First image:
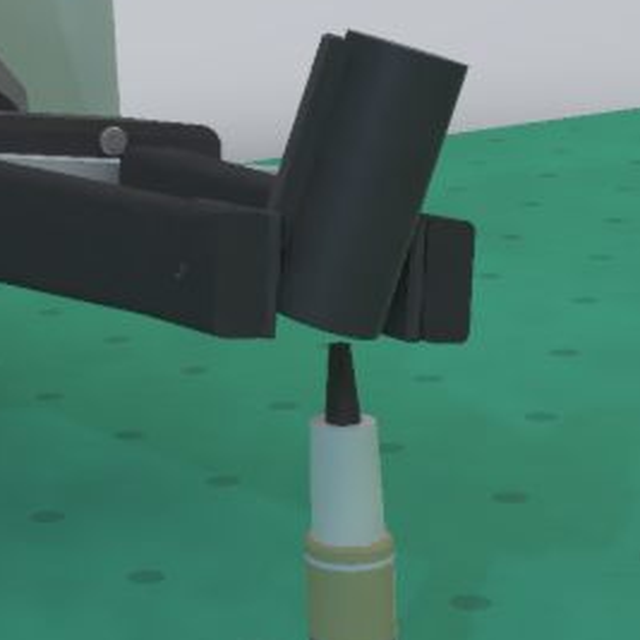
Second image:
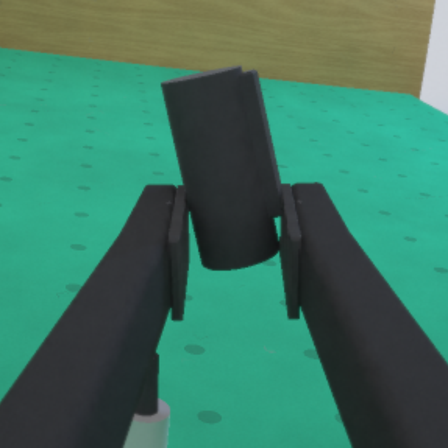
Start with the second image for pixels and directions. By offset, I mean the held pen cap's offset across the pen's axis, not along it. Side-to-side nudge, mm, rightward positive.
-12.7 mm
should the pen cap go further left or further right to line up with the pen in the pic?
further left
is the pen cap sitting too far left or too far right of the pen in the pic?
too far right
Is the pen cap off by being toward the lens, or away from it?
Away from the lens, 22.7 mm.
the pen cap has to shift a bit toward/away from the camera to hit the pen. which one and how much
toward, 22.7 mm
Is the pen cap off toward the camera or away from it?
away
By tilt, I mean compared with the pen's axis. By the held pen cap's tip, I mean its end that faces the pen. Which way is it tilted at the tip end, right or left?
right
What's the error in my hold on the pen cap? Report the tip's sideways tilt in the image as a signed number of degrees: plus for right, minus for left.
20°
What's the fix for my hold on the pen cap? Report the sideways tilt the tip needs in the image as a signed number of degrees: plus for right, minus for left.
-20°
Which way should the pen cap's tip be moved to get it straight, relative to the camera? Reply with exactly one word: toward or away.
away
